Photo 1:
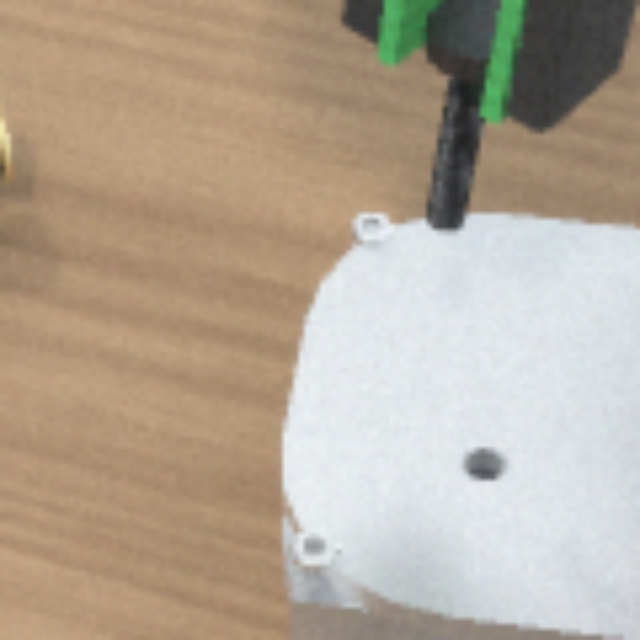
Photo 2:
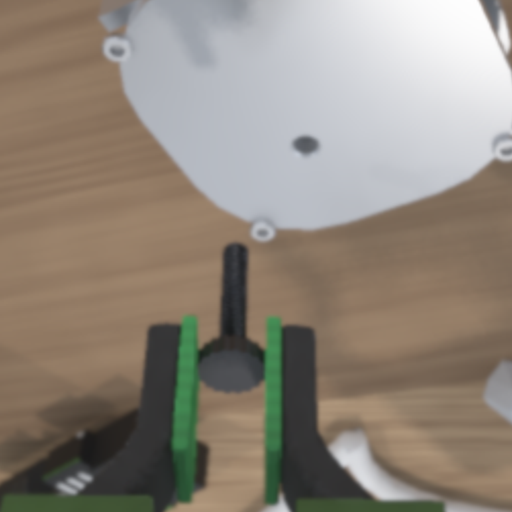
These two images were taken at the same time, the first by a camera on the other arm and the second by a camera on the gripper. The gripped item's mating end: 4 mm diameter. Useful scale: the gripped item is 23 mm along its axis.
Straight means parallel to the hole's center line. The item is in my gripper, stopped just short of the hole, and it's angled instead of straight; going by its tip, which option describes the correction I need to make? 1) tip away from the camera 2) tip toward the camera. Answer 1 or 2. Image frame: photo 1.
1

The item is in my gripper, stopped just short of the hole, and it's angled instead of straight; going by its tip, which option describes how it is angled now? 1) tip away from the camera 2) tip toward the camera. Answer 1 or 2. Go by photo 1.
2

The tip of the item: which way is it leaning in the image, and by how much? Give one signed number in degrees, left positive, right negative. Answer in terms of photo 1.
4°

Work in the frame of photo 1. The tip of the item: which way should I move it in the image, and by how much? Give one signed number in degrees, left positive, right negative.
-4°

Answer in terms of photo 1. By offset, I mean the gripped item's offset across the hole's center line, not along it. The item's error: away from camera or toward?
Away from the camera.

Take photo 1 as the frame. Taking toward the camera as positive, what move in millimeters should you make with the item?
8 mm

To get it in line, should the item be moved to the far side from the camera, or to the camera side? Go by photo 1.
To the camera side, 8 mm.

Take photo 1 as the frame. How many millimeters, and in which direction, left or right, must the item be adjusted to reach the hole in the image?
7 mm, right

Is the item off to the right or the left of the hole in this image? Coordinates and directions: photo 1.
The left
